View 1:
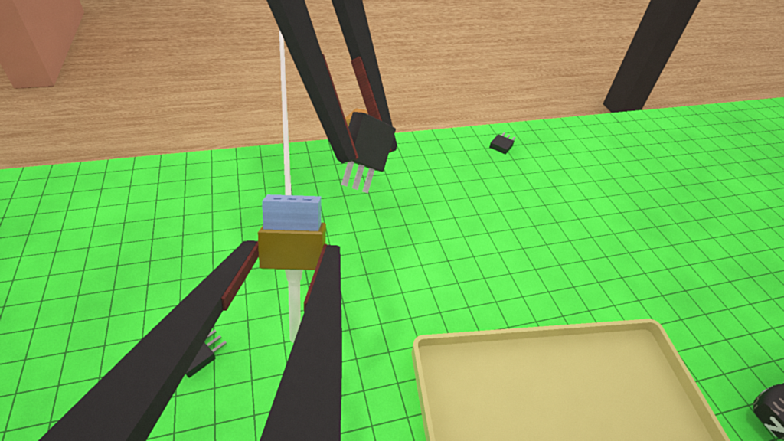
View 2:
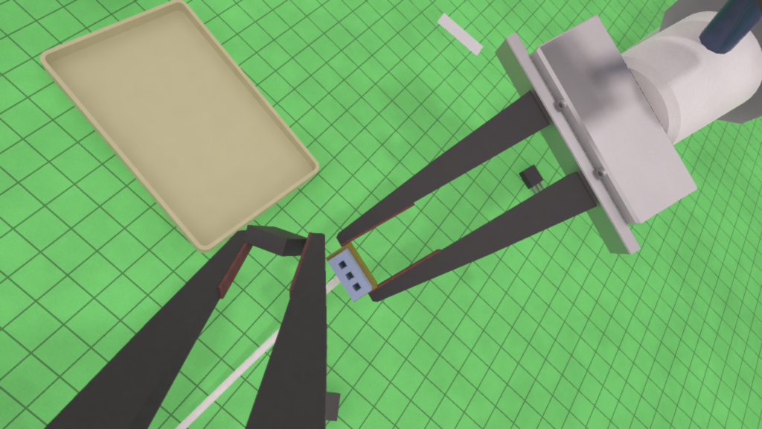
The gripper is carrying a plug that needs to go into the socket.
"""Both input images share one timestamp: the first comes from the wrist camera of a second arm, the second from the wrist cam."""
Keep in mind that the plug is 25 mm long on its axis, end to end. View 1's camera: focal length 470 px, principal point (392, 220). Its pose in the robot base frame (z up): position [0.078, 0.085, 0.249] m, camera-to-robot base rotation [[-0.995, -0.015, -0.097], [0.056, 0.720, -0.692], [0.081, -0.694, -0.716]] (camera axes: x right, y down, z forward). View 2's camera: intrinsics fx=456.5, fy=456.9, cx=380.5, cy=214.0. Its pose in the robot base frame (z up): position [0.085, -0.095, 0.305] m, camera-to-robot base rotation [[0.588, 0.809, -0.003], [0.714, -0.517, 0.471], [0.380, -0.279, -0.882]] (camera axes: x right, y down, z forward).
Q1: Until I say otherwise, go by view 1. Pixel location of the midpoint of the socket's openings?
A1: (292, 198)

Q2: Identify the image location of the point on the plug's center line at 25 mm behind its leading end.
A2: (374, 121)

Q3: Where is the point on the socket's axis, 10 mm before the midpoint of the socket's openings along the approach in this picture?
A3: (291, 169)

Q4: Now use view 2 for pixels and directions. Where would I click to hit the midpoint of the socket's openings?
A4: (349, 276)

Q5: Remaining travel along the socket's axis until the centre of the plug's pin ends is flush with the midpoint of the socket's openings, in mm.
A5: 2.3 mm

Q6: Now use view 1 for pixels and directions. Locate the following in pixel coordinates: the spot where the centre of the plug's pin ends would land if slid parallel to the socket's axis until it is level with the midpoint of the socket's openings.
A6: (354, 195)

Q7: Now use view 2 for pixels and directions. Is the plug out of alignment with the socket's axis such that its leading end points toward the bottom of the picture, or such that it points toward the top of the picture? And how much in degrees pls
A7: down, 4°

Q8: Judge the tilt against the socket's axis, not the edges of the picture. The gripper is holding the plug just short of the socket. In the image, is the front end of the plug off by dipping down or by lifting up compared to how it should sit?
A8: down

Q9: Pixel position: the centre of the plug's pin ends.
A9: (304, 241)

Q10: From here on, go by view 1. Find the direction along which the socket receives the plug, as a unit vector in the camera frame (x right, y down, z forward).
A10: [-0.04, 0.95, 0.30]

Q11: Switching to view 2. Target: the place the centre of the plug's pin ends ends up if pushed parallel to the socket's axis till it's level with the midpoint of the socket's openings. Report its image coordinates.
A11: (305, 240)

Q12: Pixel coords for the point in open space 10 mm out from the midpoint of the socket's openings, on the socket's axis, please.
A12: (347, 279)

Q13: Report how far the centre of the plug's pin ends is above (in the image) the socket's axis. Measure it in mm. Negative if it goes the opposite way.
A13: 13.6

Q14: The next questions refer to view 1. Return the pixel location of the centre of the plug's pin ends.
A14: (354, 189)

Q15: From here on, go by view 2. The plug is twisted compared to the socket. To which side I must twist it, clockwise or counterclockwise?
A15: Clockwise

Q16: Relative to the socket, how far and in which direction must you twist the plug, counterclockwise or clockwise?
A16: Twist it 41° clockwise.

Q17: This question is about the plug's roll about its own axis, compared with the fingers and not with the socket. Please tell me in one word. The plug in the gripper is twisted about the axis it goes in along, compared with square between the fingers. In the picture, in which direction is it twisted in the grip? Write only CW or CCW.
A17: CW

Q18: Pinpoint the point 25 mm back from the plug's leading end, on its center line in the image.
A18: (264, 240)

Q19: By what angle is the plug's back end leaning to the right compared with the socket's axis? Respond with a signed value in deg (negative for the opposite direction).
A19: -21

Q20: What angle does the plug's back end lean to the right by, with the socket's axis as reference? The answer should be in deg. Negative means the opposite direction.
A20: -21

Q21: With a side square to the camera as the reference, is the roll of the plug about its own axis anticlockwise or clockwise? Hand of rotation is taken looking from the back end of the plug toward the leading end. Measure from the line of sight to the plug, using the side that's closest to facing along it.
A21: clockwise

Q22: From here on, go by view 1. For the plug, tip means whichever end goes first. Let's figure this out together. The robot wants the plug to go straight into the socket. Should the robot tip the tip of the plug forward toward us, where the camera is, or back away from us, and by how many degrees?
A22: Back away from us, 15 degrees.

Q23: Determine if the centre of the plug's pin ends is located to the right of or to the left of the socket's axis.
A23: right

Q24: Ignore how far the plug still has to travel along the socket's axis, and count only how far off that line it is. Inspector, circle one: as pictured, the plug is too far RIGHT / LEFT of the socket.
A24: Right
